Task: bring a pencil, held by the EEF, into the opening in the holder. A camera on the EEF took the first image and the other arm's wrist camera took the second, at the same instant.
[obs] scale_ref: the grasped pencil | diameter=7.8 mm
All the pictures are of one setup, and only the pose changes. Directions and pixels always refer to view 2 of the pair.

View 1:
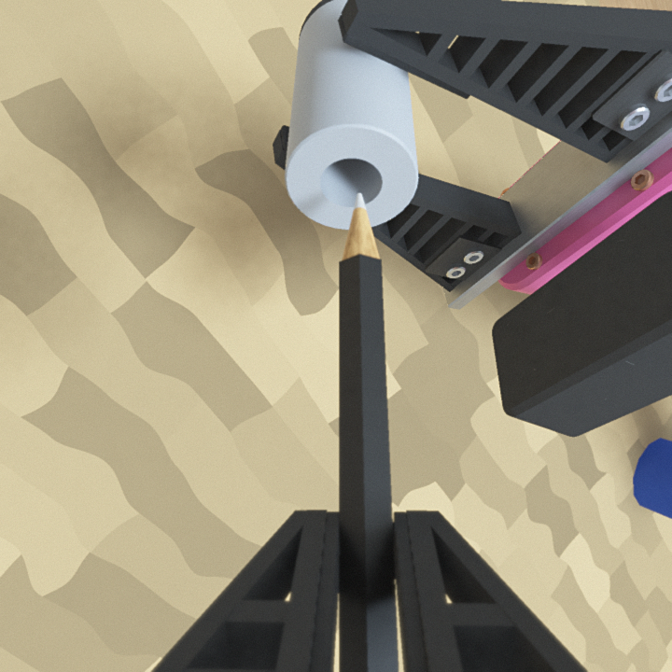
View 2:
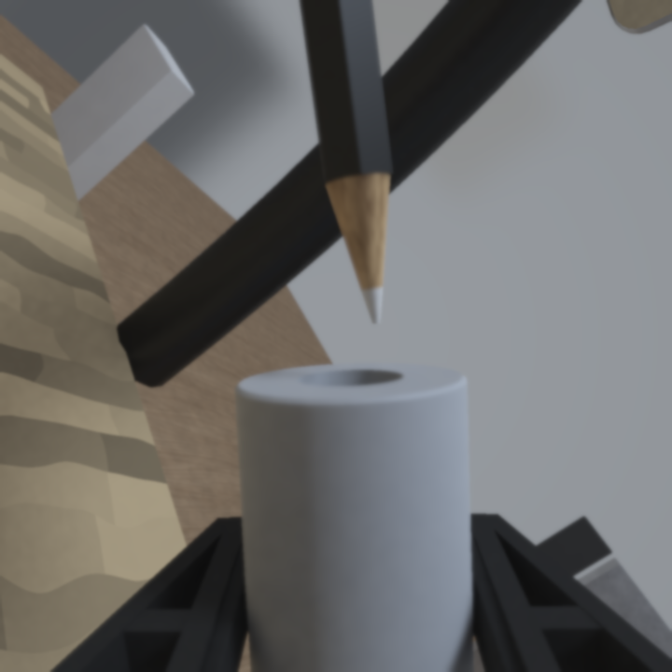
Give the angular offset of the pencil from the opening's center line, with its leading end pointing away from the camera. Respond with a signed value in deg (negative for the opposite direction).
4.0
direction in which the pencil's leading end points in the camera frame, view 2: [0.14, 0.98, 0.14]

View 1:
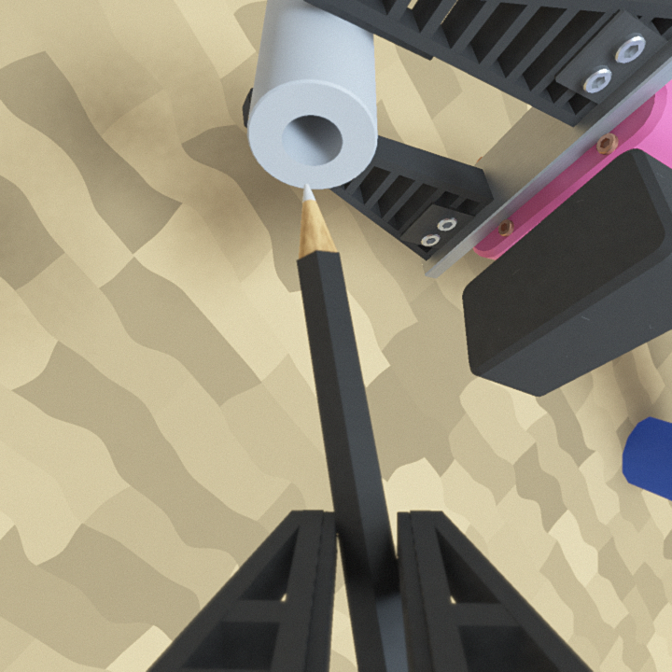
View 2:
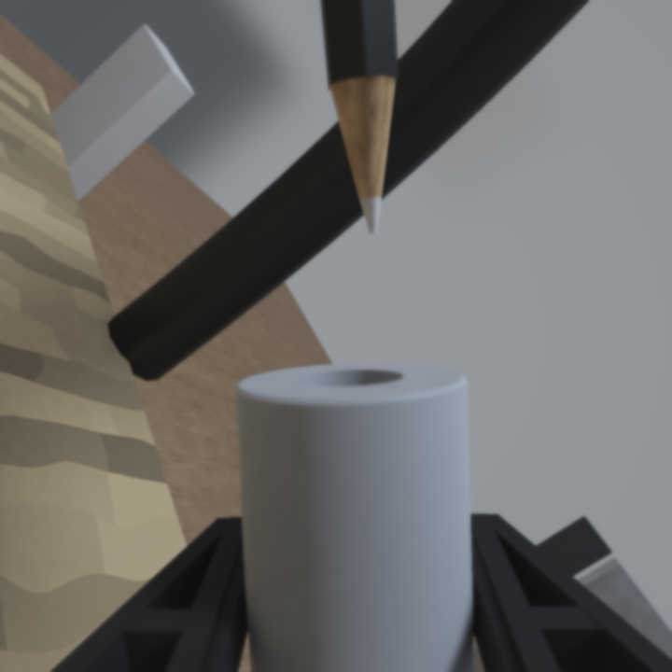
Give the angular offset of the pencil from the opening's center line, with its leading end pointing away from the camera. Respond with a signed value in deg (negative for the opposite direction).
12.9
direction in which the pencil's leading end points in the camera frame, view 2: [0.09, 0.95, 0.29]

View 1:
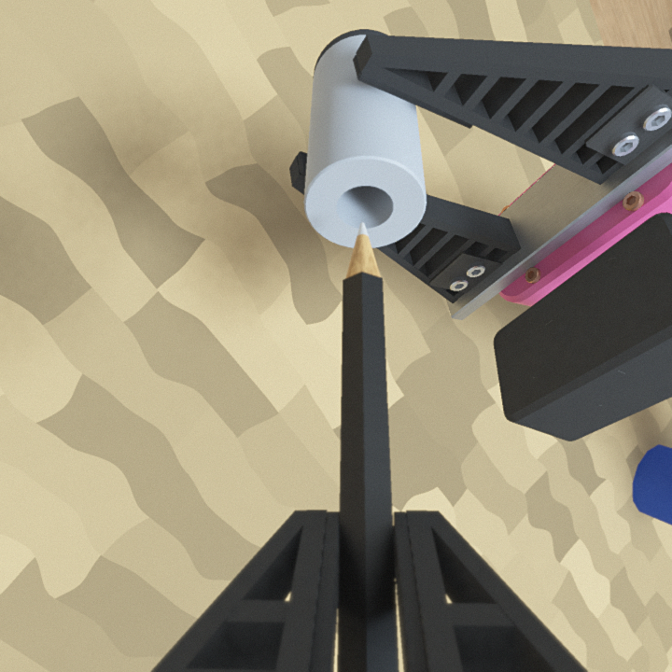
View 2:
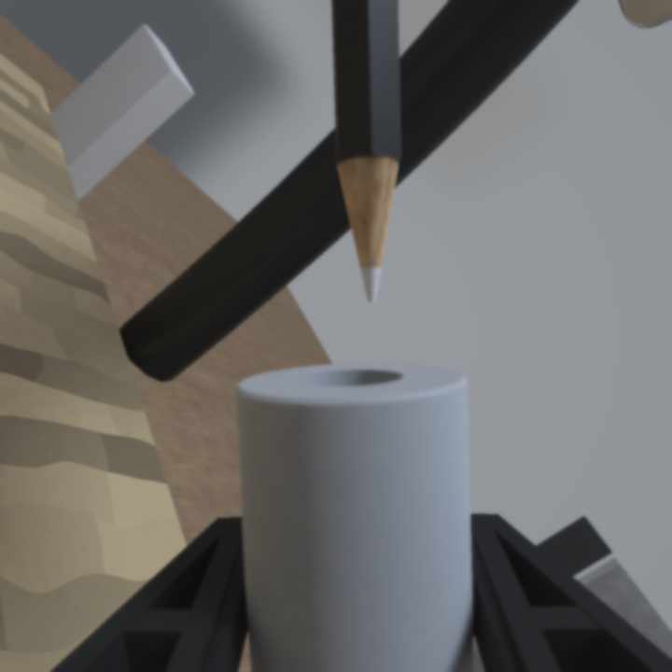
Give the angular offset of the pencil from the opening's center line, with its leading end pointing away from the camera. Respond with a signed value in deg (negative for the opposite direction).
-0.4
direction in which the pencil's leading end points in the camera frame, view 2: [0.03, 1.00, 0.07]

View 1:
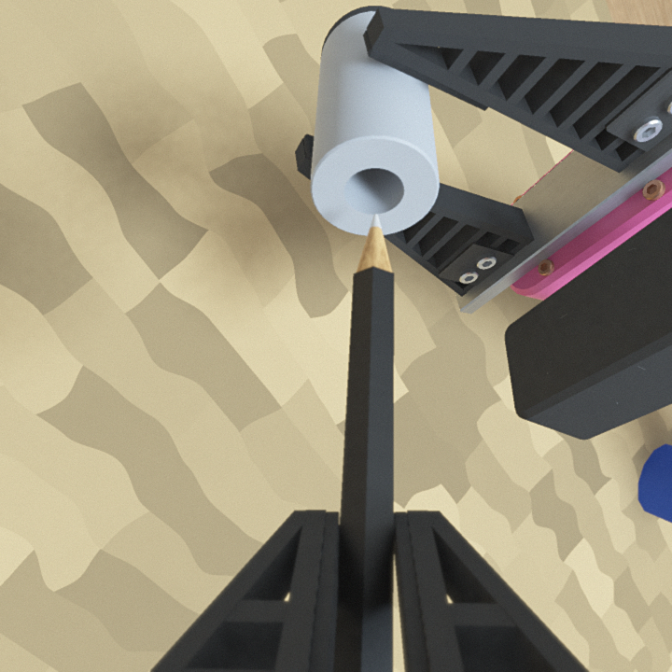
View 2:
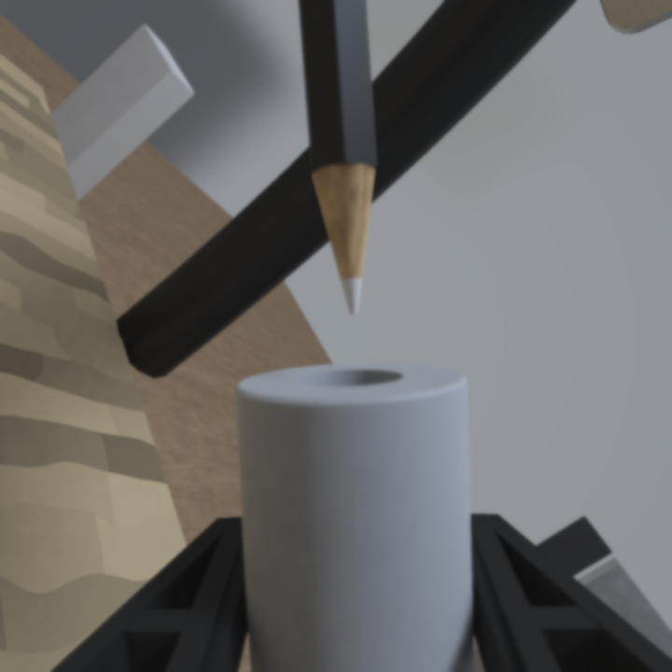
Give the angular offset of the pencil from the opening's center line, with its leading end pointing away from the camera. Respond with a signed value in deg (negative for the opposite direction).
-0.9
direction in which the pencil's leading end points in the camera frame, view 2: [0.07, 1.00, 0.05]

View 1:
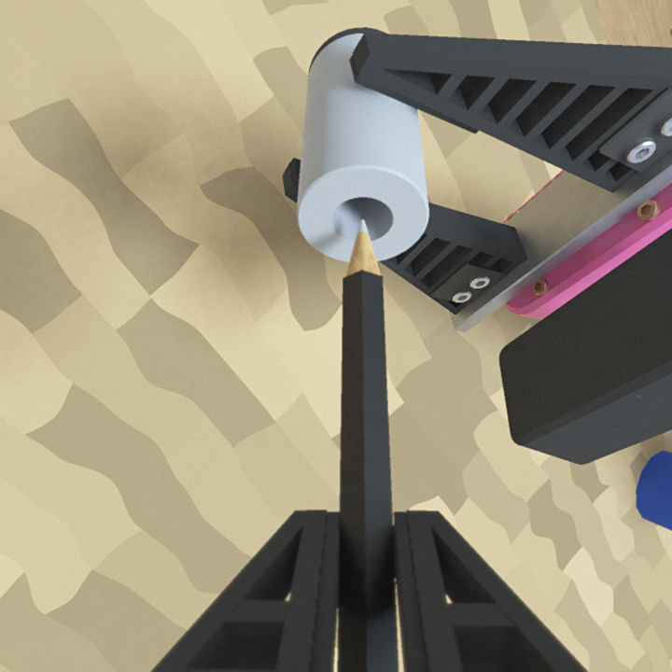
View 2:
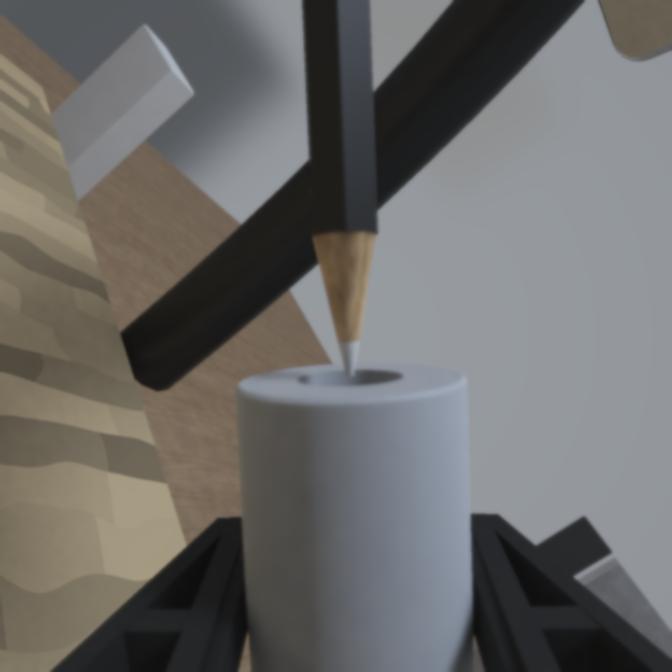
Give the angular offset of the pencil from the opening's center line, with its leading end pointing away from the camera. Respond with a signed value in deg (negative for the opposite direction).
0.0
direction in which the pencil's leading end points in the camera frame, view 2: [0.04, 1.00, 0.07]
